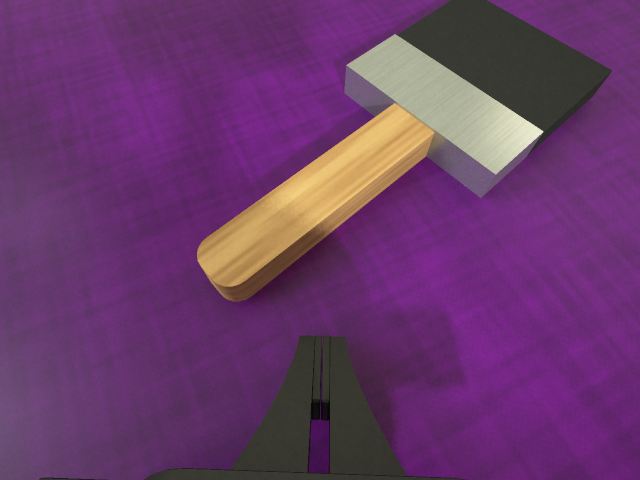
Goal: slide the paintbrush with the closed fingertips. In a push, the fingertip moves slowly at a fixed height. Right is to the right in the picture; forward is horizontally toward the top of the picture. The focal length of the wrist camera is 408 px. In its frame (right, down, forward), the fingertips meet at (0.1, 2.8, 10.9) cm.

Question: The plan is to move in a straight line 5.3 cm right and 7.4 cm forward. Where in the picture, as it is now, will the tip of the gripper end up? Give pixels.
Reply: (471, 133)

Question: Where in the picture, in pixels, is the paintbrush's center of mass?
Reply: (431, 113)

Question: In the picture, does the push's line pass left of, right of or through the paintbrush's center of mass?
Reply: Right of it

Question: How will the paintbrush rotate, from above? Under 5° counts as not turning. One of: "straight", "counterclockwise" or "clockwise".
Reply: counterclockwise
